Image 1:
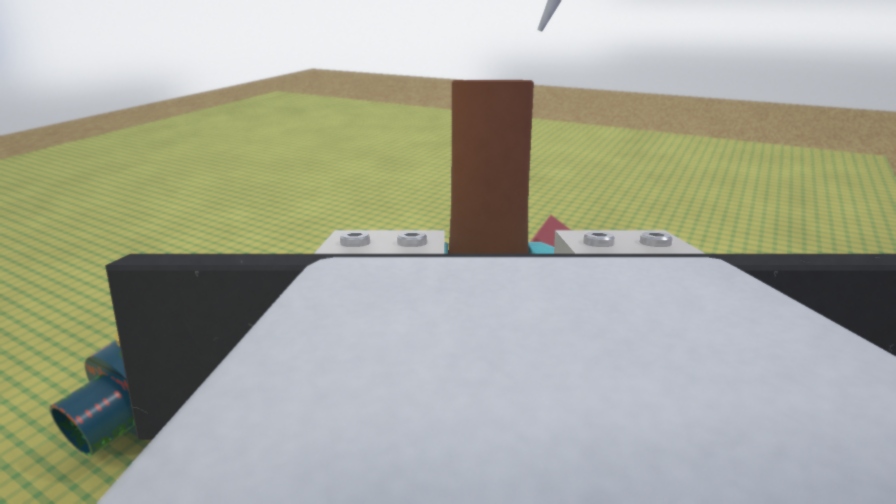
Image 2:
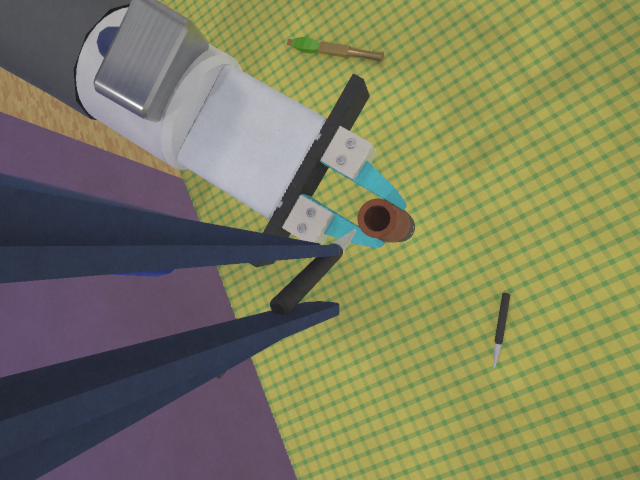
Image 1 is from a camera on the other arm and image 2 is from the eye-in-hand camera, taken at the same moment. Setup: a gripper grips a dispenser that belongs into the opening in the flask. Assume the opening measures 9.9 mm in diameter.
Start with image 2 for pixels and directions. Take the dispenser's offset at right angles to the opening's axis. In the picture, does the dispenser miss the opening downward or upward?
It misses downward in the picture.
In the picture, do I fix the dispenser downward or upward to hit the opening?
Fix it upward in the picture.
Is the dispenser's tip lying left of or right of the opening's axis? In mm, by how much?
6.9 mm left
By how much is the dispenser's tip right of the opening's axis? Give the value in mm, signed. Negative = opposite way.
-6.9
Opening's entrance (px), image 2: [377, 218]
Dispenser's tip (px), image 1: [539, 30]
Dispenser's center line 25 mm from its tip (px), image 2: [326, 259]
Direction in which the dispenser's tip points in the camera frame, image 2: [0.42, -0.38, 0.83]
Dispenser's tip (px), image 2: [355, 230]
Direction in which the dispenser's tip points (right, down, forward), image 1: [-0.43, 0.87, 0.25]
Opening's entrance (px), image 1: [492, 80]
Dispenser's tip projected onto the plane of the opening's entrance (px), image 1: [537, 79]
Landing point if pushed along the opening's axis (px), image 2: [358, 230]
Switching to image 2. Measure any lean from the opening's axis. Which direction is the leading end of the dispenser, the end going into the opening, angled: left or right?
right
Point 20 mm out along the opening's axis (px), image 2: [369, 215]
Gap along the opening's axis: 7.9 mm
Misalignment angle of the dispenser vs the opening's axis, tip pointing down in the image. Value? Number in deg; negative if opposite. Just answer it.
-22
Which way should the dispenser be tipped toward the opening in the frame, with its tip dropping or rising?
dropping
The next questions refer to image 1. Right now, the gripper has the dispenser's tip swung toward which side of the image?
Left
